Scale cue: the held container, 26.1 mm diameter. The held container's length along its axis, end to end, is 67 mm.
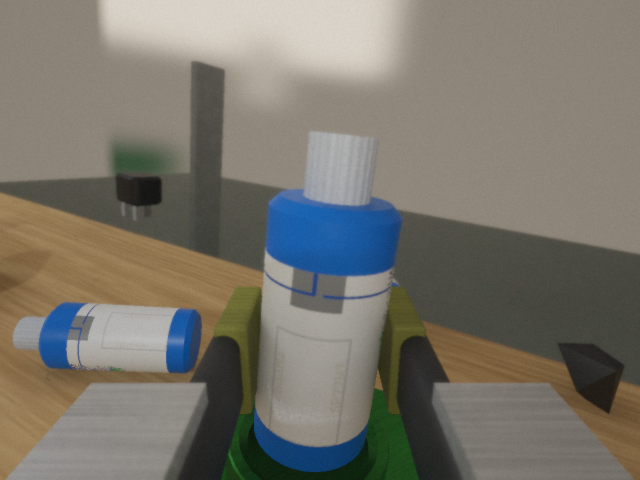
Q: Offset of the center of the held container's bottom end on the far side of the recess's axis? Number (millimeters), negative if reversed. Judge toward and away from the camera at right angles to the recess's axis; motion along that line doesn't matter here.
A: -1.5
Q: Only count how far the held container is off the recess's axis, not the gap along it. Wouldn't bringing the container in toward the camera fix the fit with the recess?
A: No
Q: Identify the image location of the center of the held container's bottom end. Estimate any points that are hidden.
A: [309, 430]
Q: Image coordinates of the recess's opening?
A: [309, 432]
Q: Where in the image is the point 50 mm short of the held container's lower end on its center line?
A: [333, 223]
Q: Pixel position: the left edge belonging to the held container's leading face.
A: [263, 424]
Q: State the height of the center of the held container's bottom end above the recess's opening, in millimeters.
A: 2.1 mm
